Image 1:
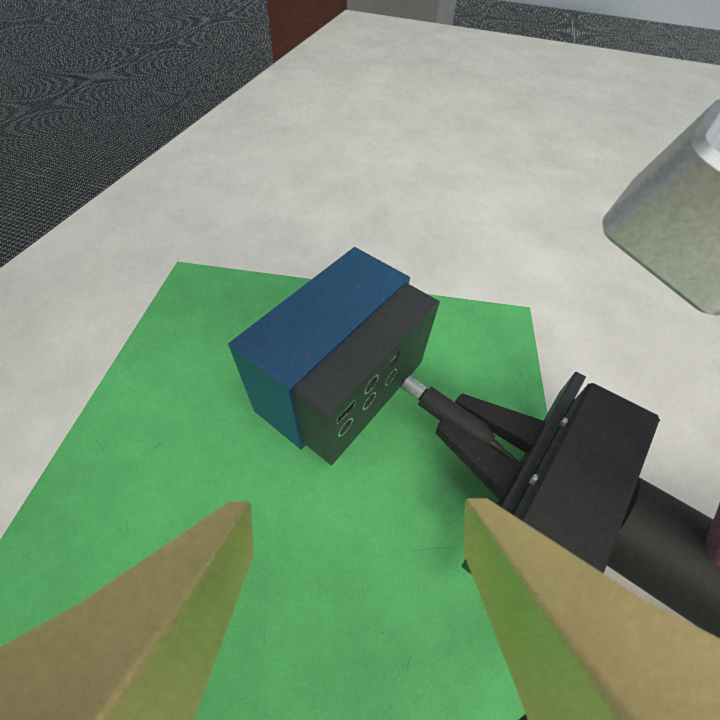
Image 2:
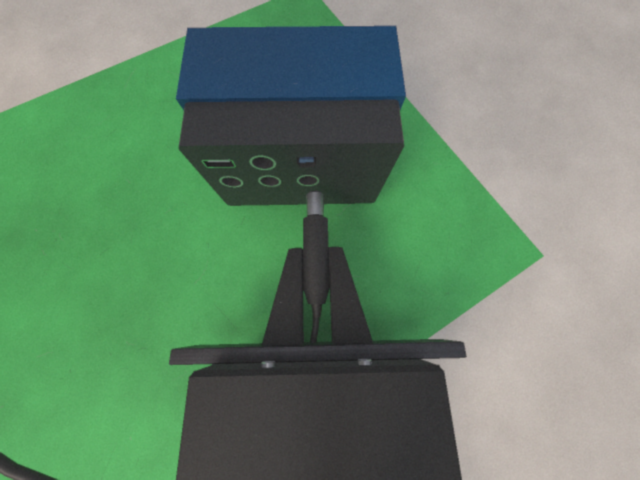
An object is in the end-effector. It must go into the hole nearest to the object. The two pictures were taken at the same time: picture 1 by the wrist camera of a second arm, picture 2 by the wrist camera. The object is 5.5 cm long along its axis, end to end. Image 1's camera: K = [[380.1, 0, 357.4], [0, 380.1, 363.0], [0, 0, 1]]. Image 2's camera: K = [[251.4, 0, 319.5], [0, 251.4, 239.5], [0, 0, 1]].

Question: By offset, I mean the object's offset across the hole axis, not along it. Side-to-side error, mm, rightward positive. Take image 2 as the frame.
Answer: 3 mm
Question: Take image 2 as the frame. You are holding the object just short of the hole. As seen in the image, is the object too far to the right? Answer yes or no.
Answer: Yes
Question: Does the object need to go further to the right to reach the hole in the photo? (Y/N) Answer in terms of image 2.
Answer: N
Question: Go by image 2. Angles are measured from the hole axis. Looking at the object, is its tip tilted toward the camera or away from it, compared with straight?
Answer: toward
